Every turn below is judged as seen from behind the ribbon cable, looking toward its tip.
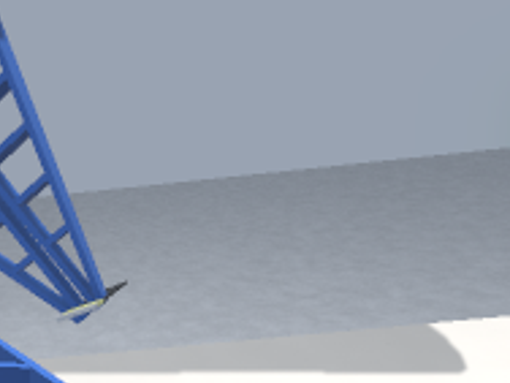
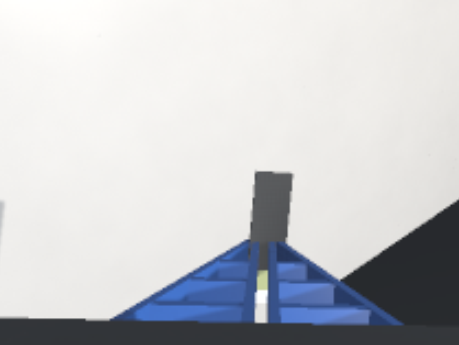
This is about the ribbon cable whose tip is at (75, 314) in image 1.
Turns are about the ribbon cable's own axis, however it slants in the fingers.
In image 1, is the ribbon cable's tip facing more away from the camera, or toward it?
Toward
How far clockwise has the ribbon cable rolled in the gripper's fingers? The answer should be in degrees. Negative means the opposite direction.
-17
